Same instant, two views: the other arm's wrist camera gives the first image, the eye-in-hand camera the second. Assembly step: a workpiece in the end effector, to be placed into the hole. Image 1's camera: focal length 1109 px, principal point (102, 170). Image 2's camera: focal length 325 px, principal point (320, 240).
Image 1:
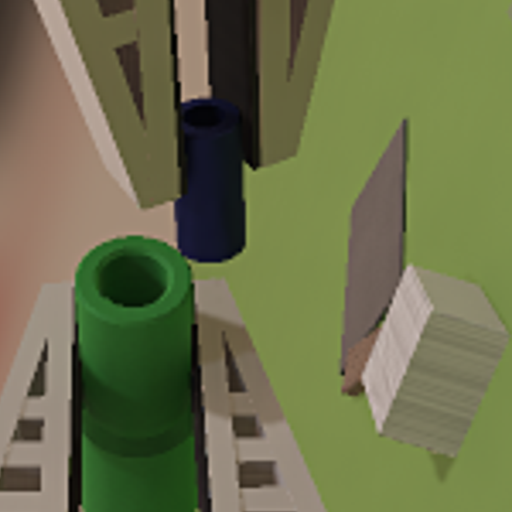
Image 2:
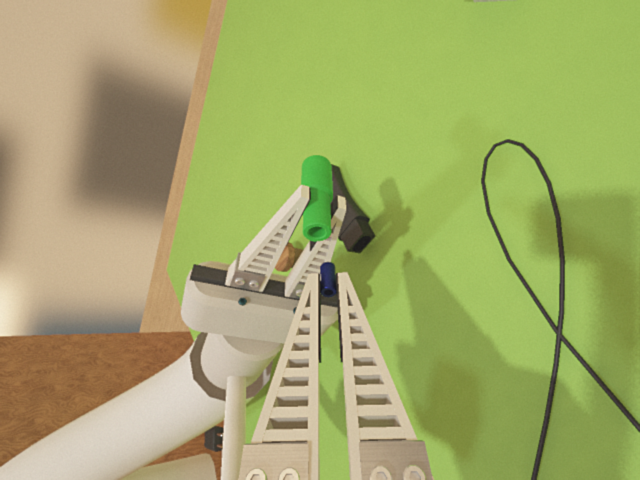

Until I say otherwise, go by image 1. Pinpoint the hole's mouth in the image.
(133, 276)

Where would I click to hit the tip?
(211, 241)

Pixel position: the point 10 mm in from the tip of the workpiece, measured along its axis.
(206, 155)

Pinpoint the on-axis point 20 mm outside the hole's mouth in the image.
(129, 138)

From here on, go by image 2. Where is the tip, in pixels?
(327, 266)

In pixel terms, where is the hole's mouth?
(317, 233)

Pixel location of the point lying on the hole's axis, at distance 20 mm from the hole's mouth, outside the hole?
(317, 271)

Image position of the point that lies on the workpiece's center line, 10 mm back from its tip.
(328, 284)

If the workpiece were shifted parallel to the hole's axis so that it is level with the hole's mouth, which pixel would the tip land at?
(327, 245)

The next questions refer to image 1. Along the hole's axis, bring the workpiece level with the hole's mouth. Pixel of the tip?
(207, 321)

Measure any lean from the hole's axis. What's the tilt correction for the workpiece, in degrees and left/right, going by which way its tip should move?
4° left

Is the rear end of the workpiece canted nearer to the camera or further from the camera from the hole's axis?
Further

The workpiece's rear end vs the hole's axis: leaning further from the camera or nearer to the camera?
Further

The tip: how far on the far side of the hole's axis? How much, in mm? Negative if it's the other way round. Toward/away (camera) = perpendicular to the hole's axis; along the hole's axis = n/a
-5.8

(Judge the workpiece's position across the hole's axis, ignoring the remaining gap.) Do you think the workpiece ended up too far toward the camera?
Yes
